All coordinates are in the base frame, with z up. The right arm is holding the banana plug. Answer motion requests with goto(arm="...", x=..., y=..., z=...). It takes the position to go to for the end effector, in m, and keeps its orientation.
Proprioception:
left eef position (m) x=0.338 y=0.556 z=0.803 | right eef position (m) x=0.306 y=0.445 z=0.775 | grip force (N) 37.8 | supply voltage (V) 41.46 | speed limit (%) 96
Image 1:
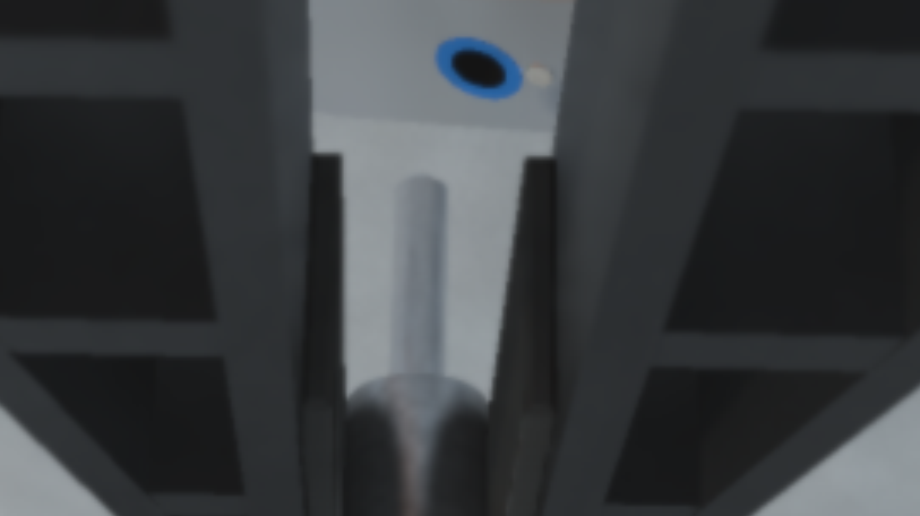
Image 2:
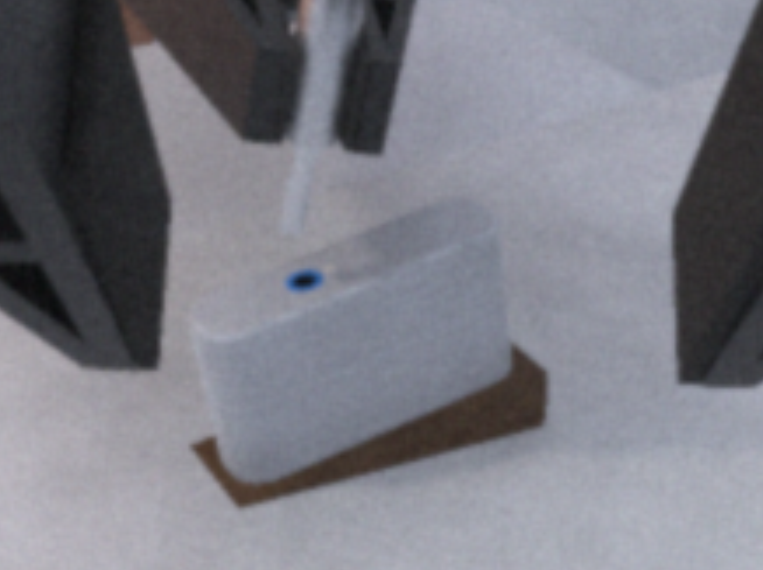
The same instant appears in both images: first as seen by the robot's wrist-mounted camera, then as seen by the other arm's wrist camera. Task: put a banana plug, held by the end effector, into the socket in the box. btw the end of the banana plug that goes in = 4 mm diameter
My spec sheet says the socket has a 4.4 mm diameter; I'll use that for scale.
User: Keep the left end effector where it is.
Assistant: goto(arm="left", x=0.338, y=0.556, z=0.803)
